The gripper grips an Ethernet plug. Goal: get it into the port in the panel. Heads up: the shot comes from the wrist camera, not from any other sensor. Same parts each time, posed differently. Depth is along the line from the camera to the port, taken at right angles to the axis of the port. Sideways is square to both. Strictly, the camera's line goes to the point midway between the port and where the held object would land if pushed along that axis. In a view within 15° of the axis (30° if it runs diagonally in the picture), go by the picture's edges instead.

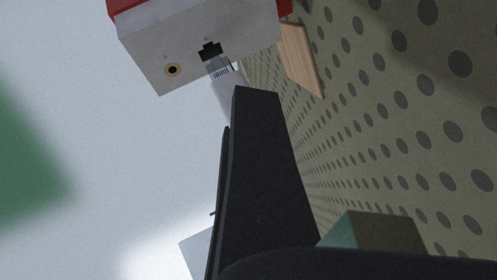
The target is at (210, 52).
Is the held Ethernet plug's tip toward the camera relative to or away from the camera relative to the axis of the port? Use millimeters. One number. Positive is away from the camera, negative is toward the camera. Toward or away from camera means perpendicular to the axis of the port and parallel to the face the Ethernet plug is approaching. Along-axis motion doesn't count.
0
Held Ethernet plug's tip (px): (217, 65)
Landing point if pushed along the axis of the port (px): (210, 52)

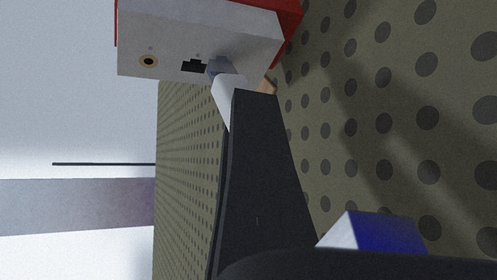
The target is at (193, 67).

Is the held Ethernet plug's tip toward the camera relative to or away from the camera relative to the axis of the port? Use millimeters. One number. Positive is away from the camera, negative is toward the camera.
-3
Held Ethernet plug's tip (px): (218, 65)
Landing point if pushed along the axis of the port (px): (217, 60)

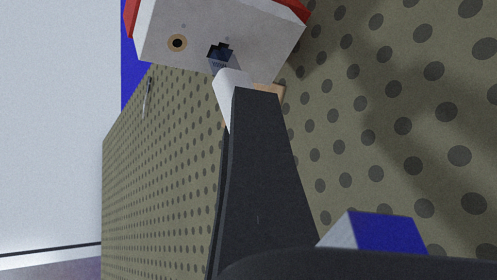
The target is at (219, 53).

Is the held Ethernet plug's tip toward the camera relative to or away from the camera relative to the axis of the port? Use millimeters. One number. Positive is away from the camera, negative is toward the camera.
0
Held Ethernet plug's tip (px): (221, 57)
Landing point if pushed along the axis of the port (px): (219, 53)

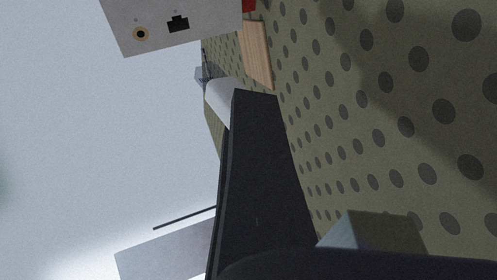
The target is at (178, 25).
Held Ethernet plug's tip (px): (205, 71)
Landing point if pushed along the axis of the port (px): (183, 24)

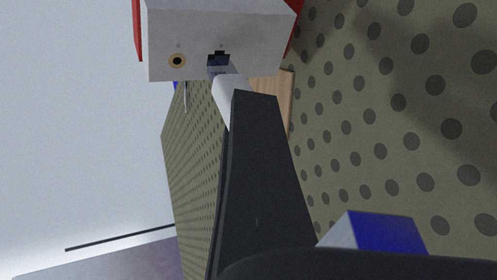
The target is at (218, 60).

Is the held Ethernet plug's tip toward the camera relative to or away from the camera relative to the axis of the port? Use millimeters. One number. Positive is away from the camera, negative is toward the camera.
-5
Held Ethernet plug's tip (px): (218, 65)
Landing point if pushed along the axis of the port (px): (212, 53)

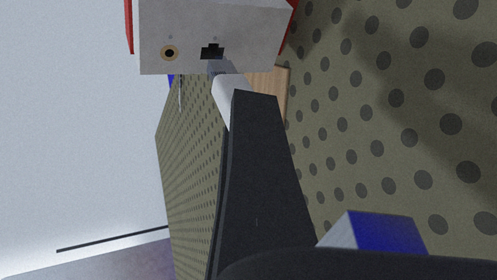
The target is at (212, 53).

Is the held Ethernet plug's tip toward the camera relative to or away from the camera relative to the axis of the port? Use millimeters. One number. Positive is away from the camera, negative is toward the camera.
0
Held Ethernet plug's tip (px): (218, 65)
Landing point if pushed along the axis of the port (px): (212, 53)

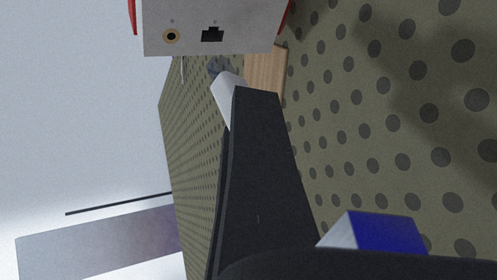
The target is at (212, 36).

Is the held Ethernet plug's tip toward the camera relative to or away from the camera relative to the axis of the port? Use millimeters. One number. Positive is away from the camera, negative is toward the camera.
-1
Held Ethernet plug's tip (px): (218, 65)
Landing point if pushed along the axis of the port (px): (206, 37)

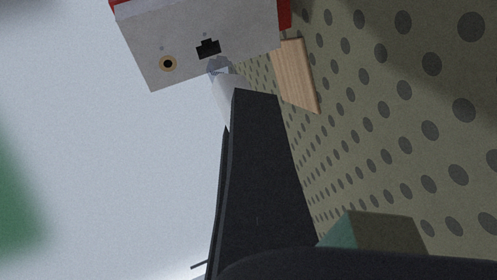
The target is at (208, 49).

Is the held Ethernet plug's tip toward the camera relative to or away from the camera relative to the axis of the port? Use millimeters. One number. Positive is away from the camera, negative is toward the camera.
4
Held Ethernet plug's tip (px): (218, 65)
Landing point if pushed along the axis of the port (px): (212, 55)
